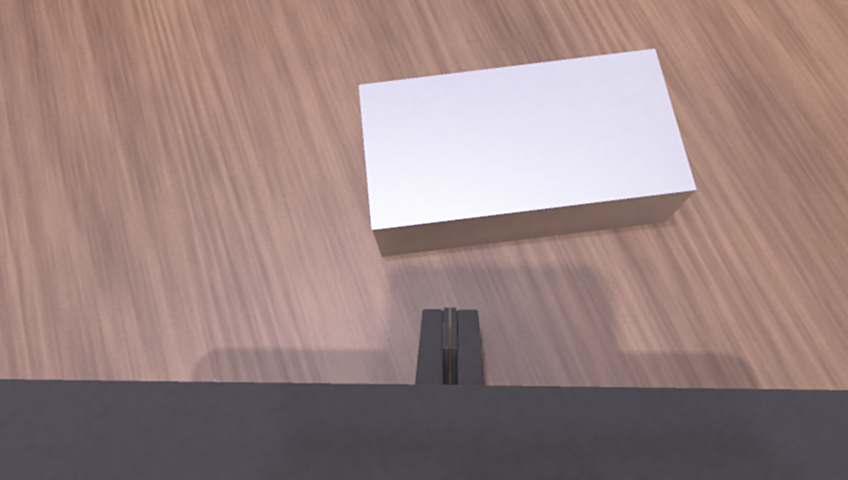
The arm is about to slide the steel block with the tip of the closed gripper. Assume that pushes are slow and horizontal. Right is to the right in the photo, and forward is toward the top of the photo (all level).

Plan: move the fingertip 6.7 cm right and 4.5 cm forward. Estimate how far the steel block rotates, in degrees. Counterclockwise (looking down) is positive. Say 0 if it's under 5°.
17

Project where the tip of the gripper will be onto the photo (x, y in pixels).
(723, 144)

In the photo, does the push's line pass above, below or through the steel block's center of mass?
Below it
